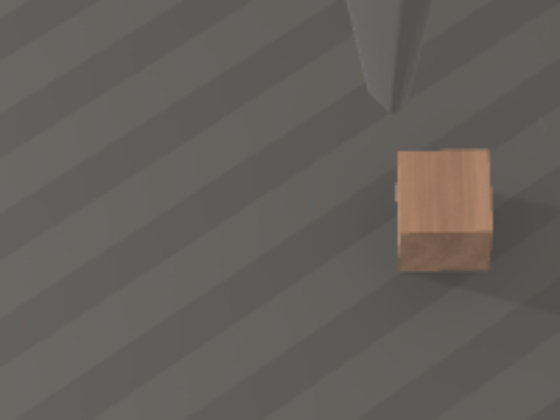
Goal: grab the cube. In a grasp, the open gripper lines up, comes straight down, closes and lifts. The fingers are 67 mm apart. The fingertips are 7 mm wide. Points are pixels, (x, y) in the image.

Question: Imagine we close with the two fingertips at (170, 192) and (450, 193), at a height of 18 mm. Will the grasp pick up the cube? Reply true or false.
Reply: false
